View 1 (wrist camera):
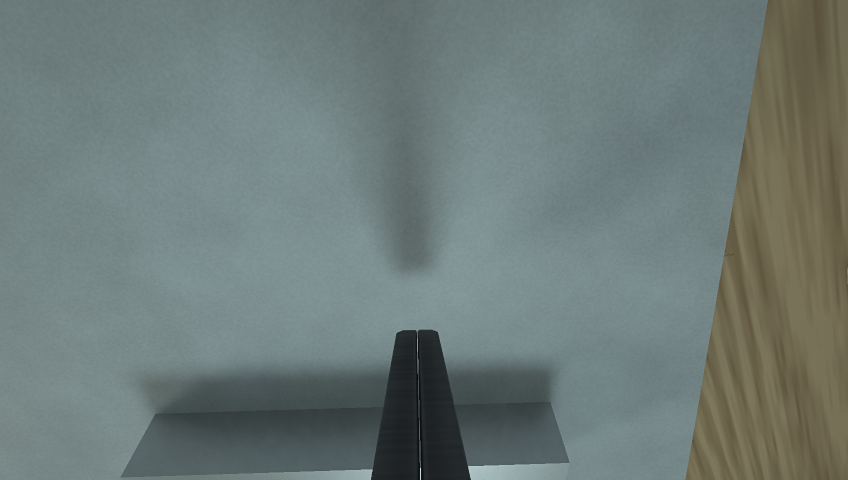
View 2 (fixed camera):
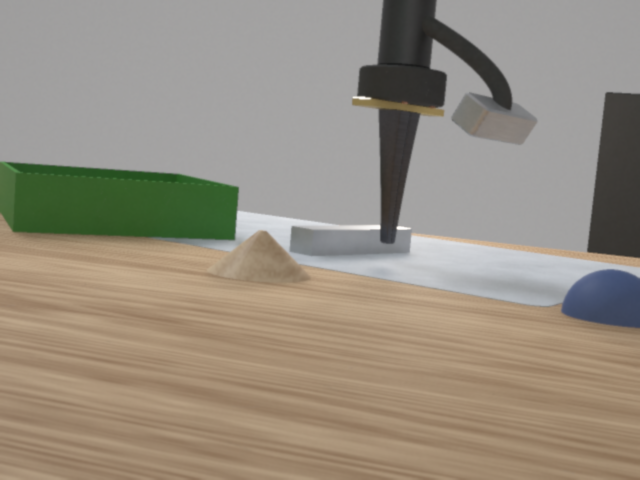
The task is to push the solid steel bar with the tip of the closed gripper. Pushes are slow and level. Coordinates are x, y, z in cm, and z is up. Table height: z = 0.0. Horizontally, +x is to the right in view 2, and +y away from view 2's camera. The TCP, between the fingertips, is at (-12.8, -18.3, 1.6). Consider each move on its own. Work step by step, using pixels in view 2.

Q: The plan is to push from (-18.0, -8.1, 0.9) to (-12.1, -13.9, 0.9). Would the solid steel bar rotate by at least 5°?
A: Center of mass: (353, 239)
Path: (321, 234) to (390, 246)
Looking along the push, its line passes 1.6 cm left of the center of mass.
Pushing on the left turns it clockwise.
Answer: Yes

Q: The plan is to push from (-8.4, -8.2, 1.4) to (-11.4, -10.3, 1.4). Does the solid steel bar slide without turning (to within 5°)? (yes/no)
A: Center of mass: (353, 239)
Path: (426, 237) to (395, 237)
Looking along the push, its line passes 0.2 cm left of the center of mass.
That leaves almost no lever to turn it.
Answer: yes
